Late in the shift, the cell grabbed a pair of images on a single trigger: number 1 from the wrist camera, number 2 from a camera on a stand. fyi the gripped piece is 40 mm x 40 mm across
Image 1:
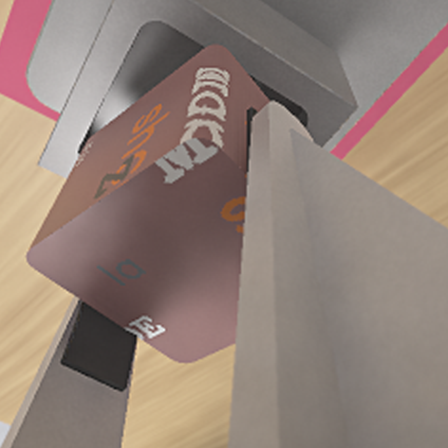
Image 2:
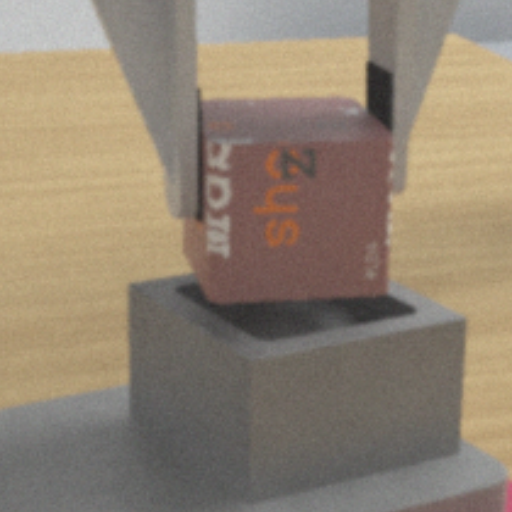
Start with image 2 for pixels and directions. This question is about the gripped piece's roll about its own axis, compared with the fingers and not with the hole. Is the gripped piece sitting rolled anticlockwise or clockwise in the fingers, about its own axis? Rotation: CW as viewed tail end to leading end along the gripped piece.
clockwise
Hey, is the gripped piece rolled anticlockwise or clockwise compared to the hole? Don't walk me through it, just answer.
clockwise
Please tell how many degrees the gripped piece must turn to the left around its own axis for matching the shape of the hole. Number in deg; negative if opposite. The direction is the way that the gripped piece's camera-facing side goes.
-19
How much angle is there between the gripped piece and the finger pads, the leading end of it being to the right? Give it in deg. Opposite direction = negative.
-2
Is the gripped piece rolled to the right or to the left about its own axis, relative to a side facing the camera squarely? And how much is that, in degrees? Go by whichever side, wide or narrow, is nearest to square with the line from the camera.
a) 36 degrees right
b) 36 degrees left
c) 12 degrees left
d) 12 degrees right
d
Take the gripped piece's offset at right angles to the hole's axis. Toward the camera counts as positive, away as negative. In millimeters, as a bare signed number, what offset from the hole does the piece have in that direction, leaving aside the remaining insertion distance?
-4
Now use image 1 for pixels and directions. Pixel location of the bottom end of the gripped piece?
(206, 159)
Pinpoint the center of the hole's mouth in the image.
(190, 138)
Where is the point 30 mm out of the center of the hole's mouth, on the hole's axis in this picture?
(172, 223)
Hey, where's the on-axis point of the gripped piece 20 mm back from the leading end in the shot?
(198, 216)
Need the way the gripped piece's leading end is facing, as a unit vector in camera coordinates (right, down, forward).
[0.00, -0.61, 0.80]
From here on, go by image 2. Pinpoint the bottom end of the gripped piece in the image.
(283, 270)
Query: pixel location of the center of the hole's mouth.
(295, 299)
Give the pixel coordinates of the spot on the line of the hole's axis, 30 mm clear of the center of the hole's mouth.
(297, 169)
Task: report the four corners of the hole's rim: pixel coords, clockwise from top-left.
(168, 286), (323, 260), (424, 312), (262, 343)
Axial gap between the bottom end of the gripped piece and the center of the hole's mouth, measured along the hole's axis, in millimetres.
5 mm
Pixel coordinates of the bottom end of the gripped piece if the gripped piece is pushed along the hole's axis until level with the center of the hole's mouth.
(282, 293)
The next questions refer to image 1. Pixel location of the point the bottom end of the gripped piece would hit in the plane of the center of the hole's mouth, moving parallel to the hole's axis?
(208, 146)
